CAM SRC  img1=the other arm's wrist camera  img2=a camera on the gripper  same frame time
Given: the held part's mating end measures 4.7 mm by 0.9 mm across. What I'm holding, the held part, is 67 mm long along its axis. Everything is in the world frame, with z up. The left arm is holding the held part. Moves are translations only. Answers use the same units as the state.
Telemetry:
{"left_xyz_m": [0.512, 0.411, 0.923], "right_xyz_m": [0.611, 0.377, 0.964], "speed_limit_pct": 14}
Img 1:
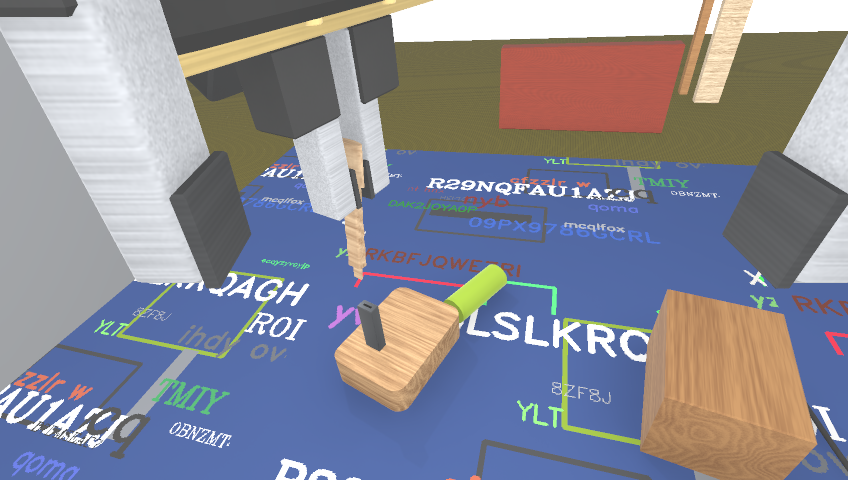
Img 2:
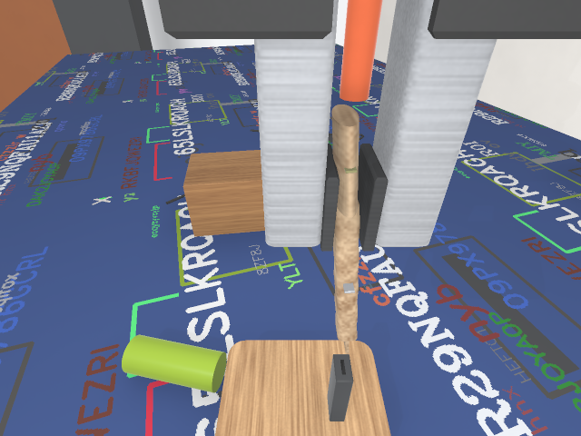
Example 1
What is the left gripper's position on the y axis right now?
0.411 m
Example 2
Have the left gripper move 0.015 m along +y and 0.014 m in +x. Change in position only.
[0.014, 0.015, 0.000]
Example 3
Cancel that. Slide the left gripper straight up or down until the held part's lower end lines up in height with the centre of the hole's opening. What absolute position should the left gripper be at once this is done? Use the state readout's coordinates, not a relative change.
[0.512, 0.411, 0.906]
